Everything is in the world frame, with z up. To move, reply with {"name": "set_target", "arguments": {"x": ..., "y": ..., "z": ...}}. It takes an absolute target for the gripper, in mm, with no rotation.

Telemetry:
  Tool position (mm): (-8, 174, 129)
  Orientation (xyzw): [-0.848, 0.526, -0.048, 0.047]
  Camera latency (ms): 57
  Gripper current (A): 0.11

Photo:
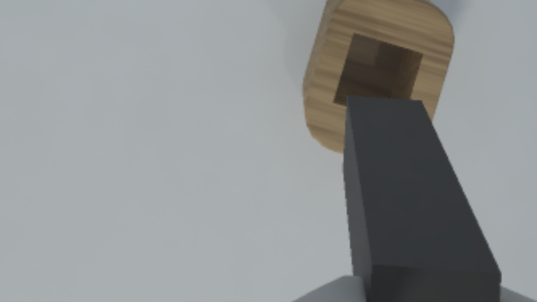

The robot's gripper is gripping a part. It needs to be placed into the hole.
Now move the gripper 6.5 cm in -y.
{"name": "set_target", "arguments": {"x": -8, "y": 109, "z": 129}}
